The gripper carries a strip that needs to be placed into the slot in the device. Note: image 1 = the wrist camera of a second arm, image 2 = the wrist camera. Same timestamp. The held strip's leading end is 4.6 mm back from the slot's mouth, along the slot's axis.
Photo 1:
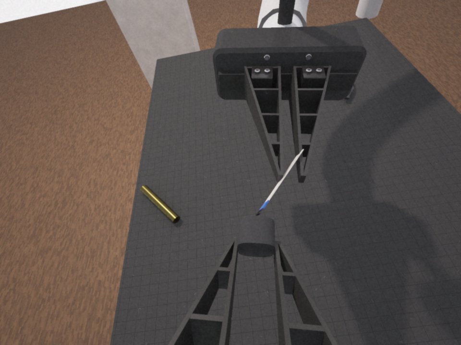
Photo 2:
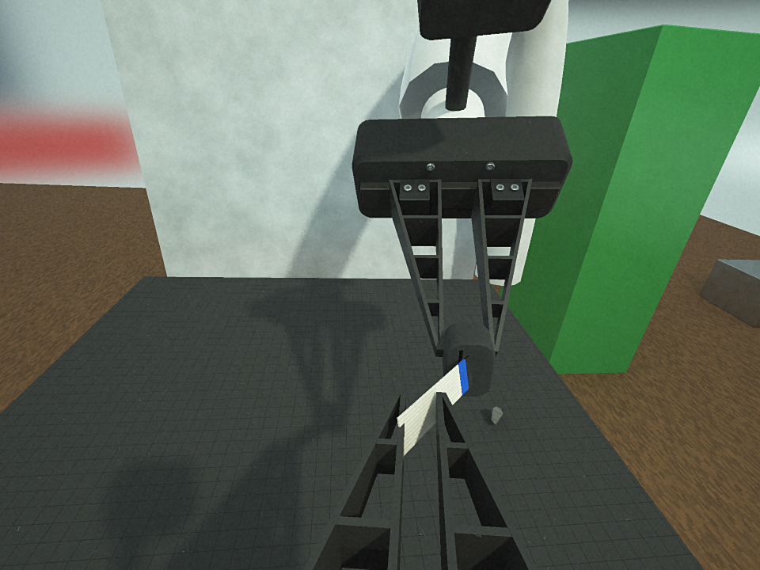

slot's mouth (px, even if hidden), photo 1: [263, 222]
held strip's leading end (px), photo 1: [257, 214]
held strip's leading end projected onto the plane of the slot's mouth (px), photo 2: [468, 363]
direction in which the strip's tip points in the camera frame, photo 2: [0.60, -0.24, 0.77]
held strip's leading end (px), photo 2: [470, 370]
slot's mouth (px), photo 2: [459, 363]

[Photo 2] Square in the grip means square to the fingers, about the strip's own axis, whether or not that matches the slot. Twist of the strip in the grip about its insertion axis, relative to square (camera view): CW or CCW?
CCW

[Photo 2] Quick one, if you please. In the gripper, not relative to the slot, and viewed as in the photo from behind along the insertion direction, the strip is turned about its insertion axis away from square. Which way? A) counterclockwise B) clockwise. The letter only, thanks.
A

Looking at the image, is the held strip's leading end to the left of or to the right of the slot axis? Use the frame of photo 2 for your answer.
right
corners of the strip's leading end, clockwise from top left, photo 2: [467, 355], [469, 355], [472, 384], [470, 384]
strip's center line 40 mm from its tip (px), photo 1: [291, 166]
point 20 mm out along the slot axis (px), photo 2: [464, 396]
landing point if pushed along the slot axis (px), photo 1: [257, 221]

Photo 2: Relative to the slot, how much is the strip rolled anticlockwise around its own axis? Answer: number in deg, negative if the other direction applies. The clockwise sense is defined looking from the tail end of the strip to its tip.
13.4

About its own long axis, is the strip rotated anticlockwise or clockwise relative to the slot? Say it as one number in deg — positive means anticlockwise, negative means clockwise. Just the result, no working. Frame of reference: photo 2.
13.4

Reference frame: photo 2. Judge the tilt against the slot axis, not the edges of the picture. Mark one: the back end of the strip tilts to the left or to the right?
left

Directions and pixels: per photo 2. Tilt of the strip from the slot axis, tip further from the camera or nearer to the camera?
further

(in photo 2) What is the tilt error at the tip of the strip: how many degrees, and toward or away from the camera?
17.5° away from the camera
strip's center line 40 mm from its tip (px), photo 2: [420, 418]

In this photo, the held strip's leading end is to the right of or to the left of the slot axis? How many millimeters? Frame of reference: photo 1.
left, 3.8 mm

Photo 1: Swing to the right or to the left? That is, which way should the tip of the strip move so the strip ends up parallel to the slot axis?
right

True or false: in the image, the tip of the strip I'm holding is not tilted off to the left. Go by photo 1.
False

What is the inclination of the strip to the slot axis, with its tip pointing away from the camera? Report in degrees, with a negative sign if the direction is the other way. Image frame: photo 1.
9.7

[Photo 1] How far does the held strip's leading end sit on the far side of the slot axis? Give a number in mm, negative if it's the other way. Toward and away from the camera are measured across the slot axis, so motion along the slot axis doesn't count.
-0.5
